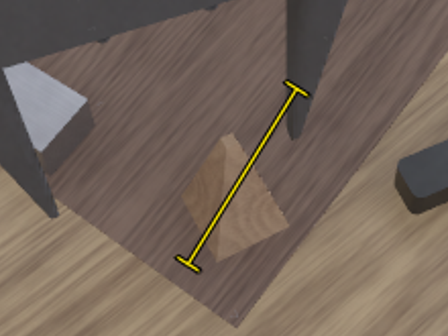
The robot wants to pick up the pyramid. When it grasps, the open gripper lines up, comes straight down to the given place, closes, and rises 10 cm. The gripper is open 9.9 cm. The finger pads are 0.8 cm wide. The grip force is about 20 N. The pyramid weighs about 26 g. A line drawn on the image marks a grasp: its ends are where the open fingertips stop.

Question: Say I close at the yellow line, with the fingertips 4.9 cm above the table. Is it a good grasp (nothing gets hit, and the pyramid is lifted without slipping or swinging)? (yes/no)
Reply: no
